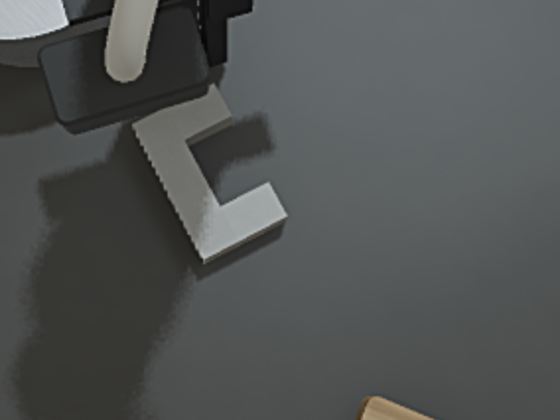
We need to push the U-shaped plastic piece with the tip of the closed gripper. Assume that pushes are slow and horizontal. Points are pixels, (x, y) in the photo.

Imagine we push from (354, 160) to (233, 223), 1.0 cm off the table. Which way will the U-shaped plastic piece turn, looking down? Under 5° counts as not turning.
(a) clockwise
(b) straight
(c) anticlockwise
a
